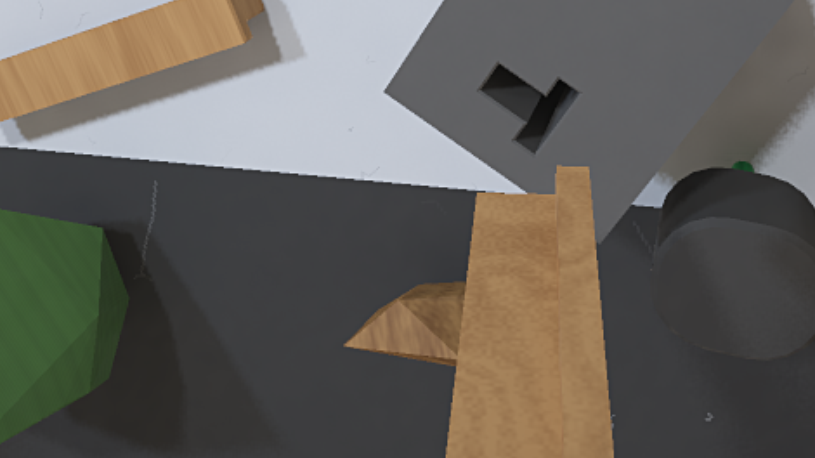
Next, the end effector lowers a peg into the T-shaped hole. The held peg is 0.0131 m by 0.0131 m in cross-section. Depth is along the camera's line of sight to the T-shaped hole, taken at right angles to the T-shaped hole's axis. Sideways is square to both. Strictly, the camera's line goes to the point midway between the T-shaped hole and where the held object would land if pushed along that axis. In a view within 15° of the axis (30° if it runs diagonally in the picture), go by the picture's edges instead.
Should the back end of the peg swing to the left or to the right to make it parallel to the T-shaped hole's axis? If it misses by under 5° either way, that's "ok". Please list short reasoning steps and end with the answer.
Tip at (531, 211)
30 mm back along its center line: (528, 389)
If it were straight, that would be at (471, 360)
The difference has a component of 65.4 px to the right
At about 11.08 px/mm, that's 65.4 / 11.08 = 5.9 mm
Its back end leans asin(5.9 / 30) = 11° that way, so its tip points to the left
=> Left
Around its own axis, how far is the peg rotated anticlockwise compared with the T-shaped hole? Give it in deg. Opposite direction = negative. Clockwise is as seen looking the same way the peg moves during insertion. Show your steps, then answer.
Across its tip, its midline runs from (482, 210) to (581, 212)
Matched to the T-shaped hole, that would run from (489, 187) to (573, 234)
So it's rolled about 32° anticlockwise
=> 32
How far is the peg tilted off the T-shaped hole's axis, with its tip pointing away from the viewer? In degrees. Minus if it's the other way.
-1
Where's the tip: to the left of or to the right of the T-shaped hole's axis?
Right
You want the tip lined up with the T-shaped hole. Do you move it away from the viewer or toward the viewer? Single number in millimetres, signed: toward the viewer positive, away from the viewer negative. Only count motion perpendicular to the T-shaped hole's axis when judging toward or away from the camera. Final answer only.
-5.5
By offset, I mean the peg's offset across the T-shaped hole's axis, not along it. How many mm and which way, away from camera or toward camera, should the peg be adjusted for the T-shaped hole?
5.5 mm away from the camera.
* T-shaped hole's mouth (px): (522, 101)
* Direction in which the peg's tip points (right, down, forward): [0.03, -0.34, 0.94]
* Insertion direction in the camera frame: [0.20, -0.25, 0.95]
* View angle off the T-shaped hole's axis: 23°
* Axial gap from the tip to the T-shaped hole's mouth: 41.3 mm
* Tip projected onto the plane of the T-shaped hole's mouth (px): (580, 93)
